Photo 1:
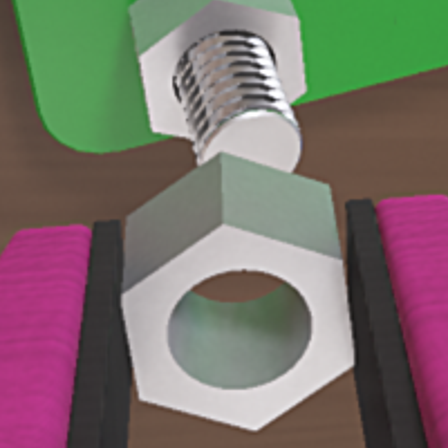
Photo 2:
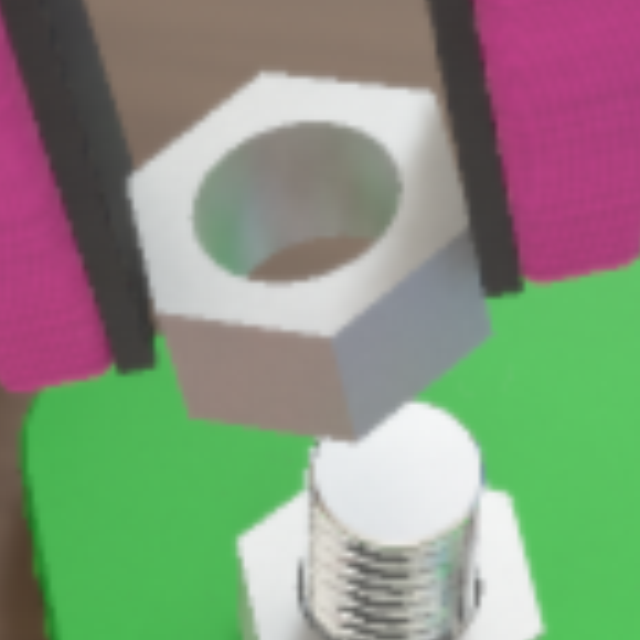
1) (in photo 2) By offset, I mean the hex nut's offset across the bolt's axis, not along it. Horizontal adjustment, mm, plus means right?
5.2 mm

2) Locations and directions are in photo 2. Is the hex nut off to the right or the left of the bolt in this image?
The left

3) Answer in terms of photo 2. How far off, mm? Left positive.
5.2 mm

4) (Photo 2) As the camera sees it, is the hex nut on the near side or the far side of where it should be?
the far side

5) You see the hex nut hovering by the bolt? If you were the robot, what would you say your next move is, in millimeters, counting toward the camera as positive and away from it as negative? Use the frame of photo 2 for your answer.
+1.9 mm

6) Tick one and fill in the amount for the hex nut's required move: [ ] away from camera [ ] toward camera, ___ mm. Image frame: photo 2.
Toward camera, 1.9 mm

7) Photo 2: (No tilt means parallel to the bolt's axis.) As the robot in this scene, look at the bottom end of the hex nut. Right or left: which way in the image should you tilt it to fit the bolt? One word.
left

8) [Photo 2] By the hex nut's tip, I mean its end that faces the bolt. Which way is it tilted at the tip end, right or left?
right

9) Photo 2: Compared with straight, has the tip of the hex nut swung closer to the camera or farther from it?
closer
